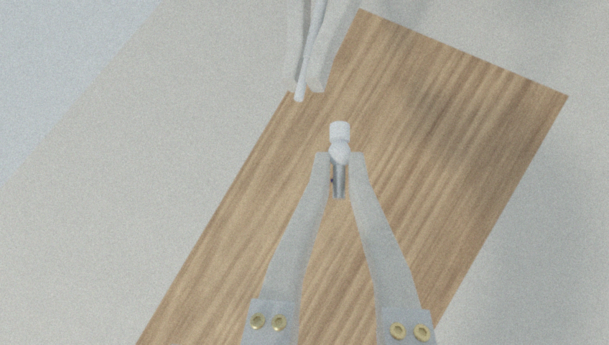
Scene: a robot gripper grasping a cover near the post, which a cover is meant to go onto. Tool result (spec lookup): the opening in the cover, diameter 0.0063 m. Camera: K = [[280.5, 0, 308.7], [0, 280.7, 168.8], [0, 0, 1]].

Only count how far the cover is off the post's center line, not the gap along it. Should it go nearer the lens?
Yes

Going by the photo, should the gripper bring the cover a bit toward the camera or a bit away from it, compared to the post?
A bit toward the camera, 15 mm.

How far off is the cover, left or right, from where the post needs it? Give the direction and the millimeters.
30 mm right

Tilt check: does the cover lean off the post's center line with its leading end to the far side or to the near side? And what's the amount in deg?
2° to the far side

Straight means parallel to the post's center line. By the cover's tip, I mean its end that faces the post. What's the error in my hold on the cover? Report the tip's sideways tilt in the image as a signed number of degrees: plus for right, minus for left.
-9°

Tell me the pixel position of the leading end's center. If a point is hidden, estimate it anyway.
[339, 125]

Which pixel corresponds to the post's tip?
[298, 99]

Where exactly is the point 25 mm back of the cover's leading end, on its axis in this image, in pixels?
[339, 160]

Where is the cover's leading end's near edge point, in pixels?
[341, 120]

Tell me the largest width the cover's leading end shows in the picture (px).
20

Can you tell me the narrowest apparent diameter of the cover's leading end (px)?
9

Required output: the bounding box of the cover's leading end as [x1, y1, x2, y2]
[329, 120, 349, 129]

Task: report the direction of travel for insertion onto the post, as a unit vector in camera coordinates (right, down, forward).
[0.20, -0.95, 0.25]

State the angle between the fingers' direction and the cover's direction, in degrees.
31

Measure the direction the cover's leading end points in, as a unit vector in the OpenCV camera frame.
[0.04, -0.96, 0.29]

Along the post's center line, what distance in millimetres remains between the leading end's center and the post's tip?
4 mm

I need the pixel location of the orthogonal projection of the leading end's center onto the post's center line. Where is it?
[296, 105]

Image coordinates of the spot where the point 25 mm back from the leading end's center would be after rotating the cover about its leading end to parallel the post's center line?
[333, 159]

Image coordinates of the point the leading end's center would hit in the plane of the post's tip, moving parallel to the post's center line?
[340, 119]
